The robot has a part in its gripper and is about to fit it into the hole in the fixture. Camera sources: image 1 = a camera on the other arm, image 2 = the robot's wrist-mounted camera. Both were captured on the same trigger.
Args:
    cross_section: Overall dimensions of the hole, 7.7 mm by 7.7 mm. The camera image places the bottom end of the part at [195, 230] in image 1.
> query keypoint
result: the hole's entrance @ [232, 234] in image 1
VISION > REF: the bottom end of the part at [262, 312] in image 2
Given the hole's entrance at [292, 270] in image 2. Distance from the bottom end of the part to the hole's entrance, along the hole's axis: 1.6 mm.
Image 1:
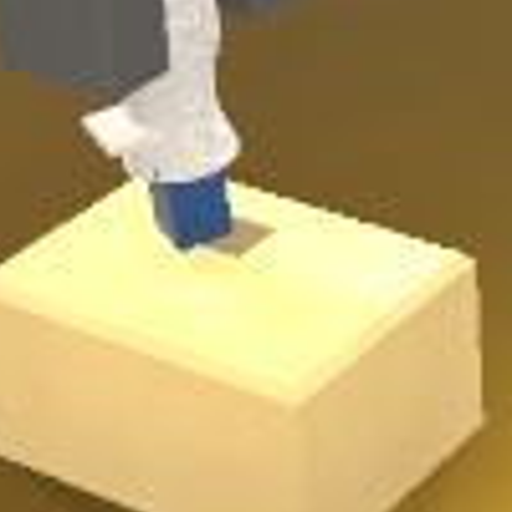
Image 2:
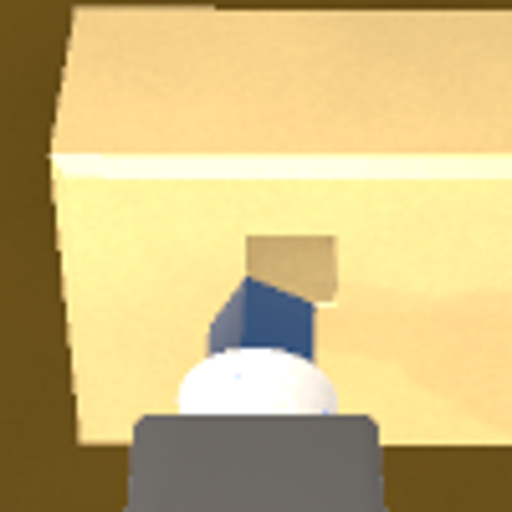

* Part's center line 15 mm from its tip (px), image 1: [175, 124]
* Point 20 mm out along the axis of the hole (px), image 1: [218, 89]
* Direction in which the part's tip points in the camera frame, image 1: [0.08, 0.85, 0.52]
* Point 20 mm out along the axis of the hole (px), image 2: [293, 429]
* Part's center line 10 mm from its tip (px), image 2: [258, 394]
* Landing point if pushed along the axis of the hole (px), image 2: [262, 300]
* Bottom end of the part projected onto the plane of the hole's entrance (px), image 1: [196, 242]
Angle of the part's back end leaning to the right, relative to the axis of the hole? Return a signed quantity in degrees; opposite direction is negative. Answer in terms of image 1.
-4
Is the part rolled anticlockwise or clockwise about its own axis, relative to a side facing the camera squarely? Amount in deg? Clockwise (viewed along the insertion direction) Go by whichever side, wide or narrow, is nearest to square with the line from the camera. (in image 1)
Hard to tell from this view: somewhere between 1° anticlockwise and 41° anticlockwise. A closer look or another angle would help.
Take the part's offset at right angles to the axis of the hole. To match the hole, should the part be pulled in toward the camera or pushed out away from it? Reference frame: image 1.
Pushed out
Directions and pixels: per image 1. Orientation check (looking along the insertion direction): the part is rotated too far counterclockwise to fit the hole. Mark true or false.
False
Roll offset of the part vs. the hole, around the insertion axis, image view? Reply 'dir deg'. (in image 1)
cw 28
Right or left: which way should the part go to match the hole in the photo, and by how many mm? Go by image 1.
Right, 4 mm
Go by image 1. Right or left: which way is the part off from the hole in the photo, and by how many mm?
Left, 4 mm
